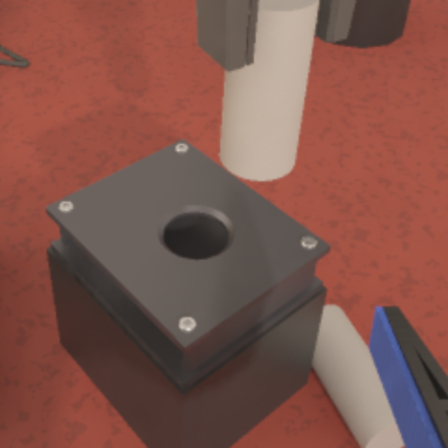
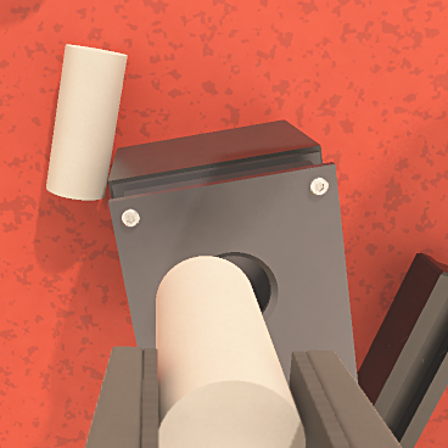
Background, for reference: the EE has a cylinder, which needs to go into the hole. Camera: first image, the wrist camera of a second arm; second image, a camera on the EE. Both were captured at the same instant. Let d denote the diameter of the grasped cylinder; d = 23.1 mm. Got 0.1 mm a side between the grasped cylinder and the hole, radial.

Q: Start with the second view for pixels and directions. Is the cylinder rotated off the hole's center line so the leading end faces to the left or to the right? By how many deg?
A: 0 degrees

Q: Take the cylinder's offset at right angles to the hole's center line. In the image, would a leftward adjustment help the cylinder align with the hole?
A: No

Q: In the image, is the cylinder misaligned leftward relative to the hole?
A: Yes

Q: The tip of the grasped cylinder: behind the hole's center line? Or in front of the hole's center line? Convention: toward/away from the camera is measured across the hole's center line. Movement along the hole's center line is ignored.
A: in front

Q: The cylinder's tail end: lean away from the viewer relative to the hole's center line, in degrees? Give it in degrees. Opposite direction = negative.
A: 0

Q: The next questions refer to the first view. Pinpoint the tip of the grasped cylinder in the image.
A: [257, 156]

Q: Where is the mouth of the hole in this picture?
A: [195, 231]

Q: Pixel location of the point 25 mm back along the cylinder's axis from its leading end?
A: [264, 87]

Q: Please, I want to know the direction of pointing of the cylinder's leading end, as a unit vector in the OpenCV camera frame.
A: [-0.01, 0.79, 0.61]

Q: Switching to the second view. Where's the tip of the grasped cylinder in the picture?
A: [204, 302]

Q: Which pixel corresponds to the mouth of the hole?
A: [233, 294]

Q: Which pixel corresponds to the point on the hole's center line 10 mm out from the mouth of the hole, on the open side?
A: [237, 308]

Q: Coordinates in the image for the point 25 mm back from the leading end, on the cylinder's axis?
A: [214, 353]

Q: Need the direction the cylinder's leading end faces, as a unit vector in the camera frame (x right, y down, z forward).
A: [-0.01, -0.26, 0.97]

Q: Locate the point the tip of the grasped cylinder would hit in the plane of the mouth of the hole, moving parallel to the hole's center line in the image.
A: [194, 247]

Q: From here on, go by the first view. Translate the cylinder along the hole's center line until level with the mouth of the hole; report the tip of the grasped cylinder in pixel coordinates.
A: [248, 246]
